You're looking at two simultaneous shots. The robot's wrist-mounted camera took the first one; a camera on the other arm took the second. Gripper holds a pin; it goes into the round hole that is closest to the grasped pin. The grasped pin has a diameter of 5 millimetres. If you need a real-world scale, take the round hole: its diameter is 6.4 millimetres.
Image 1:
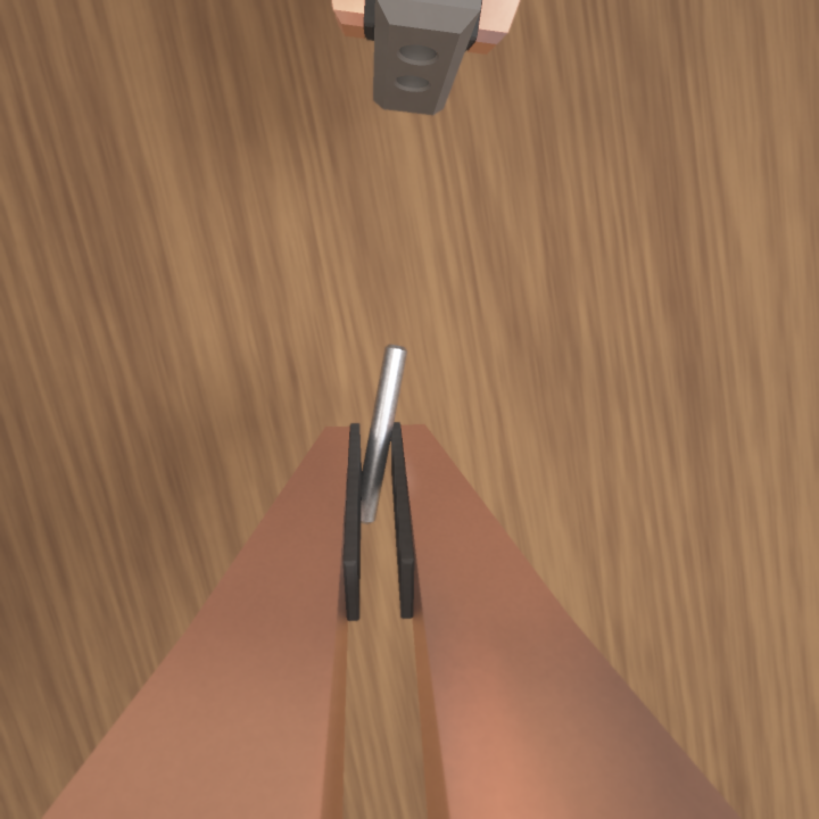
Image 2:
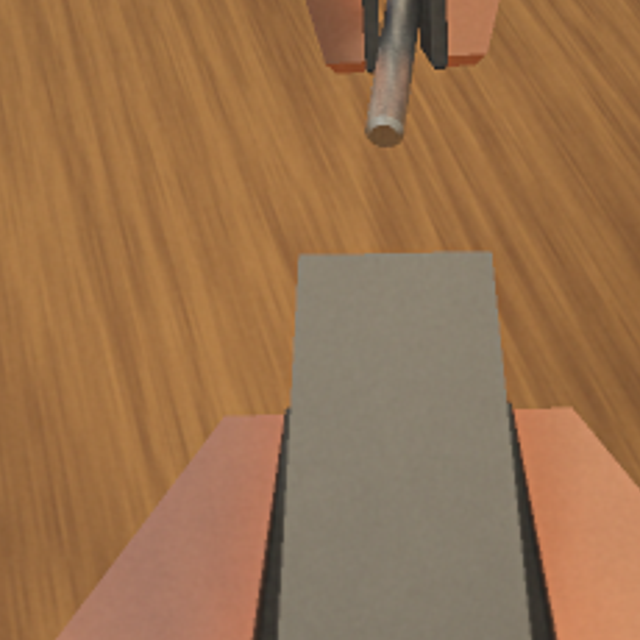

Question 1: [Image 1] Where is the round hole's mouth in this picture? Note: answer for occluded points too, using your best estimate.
(412, 84)
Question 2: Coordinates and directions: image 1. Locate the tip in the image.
(396, 345)
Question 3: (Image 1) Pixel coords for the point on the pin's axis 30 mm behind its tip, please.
(371, 480)
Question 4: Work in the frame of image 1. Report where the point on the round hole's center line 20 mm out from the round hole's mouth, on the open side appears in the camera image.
(403, 191)
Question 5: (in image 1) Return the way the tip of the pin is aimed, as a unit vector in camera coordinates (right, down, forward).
[0.19, -0.97, -0.12]
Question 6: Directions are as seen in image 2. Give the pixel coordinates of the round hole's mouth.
(402, 427)
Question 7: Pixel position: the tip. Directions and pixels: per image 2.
(384, 135)
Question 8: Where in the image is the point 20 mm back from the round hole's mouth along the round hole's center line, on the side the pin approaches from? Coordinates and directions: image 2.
(399, 293)
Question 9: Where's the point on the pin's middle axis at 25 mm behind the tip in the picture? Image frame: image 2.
(400, 24)
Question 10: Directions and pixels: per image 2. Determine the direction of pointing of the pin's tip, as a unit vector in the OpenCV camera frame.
[-0.07, 0.75, -0.65]
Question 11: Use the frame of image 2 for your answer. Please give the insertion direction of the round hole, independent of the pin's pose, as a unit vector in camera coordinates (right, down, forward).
[0.04, 0.72, -0.69]
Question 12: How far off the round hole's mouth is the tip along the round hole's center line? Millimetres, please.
51.0 mm
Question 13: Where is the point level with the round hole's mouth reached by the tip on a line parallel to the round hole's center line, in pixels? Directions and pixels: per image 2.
(388, 433)
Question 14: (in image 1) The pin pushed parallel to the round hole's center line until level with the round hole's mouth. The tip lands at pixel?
(418, 86)
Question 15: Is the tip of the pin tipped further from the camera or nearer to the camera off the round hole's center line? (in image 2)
Further
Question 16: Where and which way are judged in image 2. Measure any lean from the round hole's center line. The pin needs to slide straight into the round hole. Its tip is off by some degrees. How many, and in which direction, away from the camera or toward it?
3 degrees, away from the camera.
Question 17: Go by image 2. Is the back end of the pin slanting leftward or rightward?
It slants rightward.
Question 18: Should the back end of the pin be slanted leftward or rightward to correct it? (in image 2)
It should be slanted leftward.
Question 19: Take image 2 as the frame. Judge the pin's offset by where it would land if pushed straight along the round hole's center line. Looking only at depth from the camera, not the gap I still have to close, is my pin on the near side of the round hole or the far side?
It's on the far side.
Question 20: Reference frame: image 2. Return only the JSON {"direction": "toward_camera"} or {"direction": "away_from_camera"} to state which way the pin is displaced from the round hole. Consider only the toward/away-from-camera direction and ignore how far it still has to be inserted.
{"direction": "away_from_camera"}
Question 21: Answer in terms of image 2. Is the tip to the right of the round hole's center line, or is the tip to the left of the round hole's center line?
Left
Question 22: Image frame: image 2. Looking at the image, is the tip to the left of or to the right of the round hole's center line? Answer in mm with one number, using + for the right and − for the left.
-1.4
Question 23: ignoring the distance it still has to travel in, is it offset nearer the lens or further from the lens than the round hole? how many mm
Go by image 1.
further from the lens, 0.9 mm
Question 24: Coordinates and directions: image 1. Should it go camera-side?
Yes.
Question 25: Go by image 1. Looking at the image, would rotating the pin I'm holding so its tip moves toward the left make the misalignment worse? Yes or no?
No
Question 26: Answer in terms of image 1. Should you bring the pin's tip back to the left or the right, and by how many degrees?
The left, 6°
